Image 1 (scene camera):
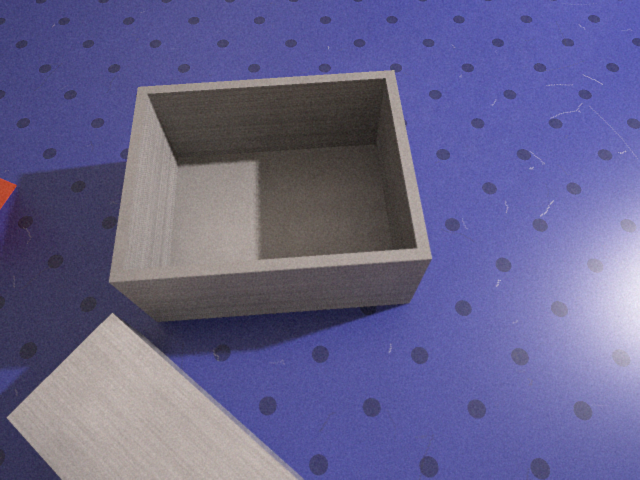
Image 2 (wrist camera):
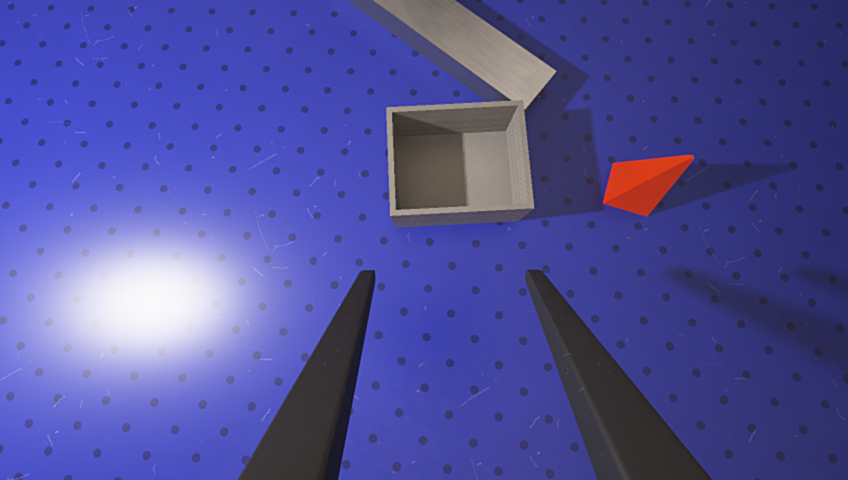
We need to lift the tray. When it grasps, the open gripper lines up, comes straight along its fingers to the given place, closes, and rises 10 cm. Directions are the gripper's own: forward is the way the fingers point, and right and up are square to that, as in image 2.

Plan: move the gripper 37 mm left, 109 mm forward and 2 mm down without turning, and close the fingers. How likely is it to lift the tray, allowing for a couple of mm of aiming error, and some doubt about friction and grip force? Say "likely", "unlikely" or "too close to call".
too close to call

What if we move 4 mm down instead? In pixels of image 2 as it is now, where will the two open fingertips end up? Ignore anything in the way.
(376, 282) and (524, 282)

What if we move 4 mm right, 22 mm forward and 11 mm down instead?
(390, 266) and (519, 266)

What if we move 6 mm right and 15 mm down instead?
(390, 300) and (533, 299)

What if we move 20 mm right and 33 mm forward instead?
(421, 236) and (548, 236)
